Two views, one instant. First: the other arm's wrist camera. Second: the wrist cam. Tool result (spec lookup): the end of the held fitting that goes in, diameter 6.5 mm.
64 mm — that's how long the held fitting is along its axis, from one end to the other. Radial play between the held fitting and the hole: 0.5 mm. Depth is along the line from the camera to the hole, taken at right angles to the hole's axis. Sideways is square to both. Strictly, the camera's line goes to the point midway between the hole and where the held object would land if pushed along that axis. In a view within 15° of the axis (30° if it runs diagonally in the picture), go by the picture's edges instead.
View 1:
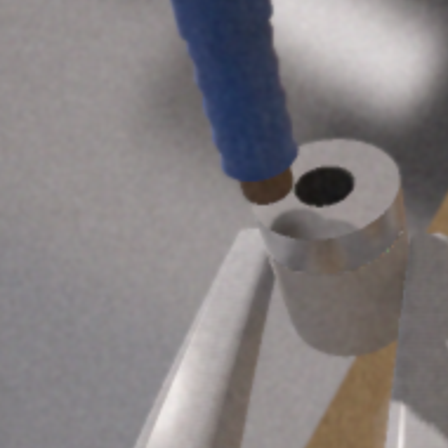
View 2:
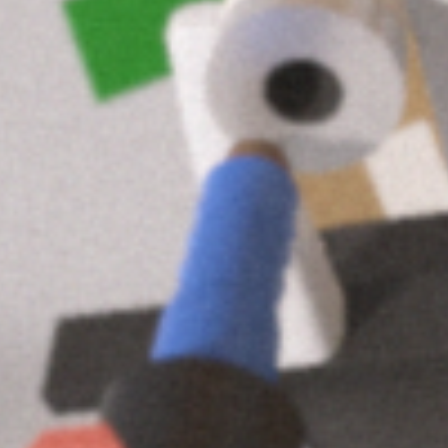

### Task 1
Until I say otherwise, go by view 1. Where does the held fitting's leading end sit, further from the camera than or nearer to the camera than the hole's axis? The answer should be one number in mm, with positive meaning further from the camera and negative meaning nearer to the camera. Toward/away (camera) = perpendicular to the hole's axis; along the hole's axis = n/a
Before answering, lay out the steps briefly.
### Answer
View 1: tip at (268, 187), hole at (324, 185)
View 2: tip at (257, 163), hole at (303, 92)
Let g be the gap along the axis, d the offset away from view 1's camera, and s the offset to the right in view 1
s ≈ -6.9 mm
In view 1 it looks 1.2 mm out along the axis: 0.77 g + 0.63 d + 0.03 s = 1.2
In view 2 it looks 7.6 mm out along the axis: 0.58 g - 0.55 d - 0.59 s = 7.6
Solving: g = 3.8 mm, d = -2.4 mm
=> -2.4
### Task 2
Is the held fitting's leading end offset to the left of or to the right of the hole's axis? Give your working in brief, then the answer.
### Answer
Tip at (268, 187), hole at (324, 185)
Gap along the axis ≈ 3.7 mm
Pushed straight in, it lands at (275, 210)
Its miss has a component of 53.9 px to the left
Scale that way ≈ 7.82 px/mm
Offset = 53.9 / 7.82 = 6.9 mm
=> Left
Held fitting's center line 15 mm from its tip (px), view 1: (240, 82)
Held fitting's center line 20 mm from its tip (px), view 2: (227, 307)
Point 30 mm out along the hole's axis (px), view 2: (261, 311)
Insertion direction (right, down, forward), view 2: [-0.02, -0.67, 0.74]
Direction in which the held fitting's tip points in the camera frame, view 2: [-0.02, -0.67, 0.74]
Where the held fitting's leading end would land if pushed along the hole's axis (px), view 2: (263, 140)
